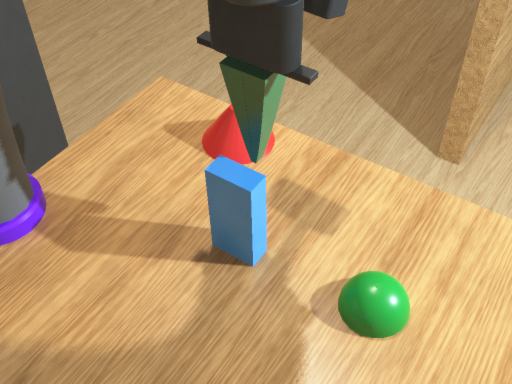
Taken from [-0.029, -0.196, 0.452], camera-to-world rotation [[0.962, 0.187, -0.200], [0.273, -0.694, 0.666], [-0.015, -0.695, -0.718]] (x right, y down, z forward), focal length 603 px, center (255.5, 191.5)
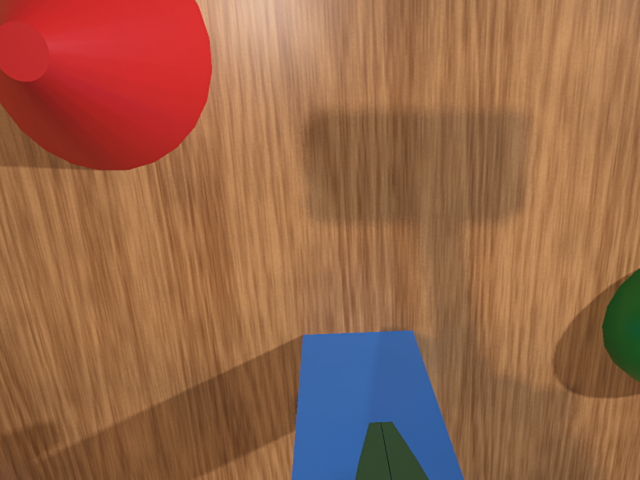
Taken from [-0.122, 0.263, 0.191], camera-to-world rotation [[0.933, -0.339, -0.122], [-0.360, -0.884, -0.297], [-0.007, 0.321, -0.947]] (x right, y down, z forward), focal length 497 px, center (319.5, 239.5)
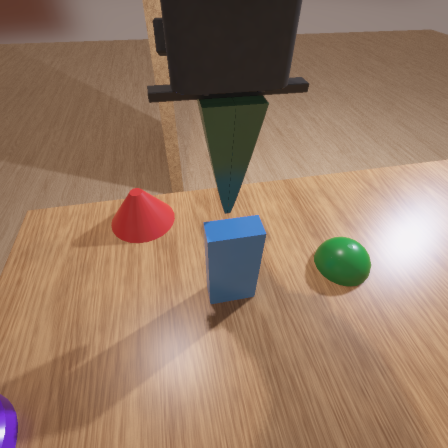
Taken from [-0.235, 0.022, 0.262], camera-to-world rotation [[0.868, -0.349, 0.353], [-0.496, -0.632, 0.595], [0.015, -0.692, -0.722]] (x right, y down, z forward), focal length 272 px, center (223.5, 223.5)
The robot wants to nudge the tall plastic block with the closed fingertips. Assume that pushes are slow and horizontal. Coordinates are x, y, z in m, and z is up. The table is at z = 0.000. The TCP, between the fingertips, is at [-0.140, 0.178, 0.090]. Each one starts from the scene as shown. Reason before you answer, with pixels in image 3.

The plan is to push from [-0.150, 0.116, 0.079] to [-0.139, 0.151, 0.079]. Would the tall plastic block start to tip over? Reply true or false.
Center of mass: [232, 264]
Path: [253, 270] to [242, 236]
The push is 0.079 m up, and the edge of the base is 0.013 m past the center of mass.
Tipping takes table friction over about 0.2, and most tables have more.
Answer: true

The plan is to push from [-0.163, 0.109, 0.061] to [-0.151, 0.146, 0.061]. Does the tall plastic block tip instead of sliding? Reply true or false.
Center of mass: [232, 264]
Path: [243, 296] to [233, 258]
The push is 0.061 m up, and the edge of the base is 0.011 m past the center of mass.
Tipping takes table friction over about 0.2, and most tables have more.
Answer: true

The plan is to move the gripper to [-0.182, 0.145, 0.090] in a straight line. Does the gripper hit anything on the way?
Path of the gripper's tip: [226, 210] to [201, 253]
Height above the table: 0.090 m to 0.090 m
After 0.018 m, a finger hits the tall plastic block at [220, 220].
Answer: Yes
